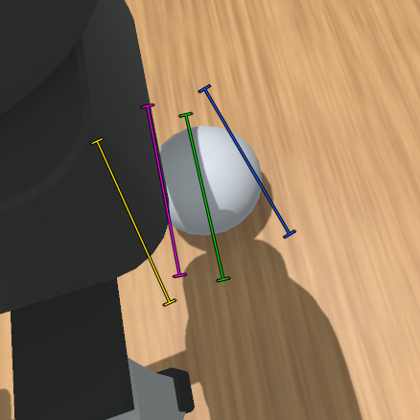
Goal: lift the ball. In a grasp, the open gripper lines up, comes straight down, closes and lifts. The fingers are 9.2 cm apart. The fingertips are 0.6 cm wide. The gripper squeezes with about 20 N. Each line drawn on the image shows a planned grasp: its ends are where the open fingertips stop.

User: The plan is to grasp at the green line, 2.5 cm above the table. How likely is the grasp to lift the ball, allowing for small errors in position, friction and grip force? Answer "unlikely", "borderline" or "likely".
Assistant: likely
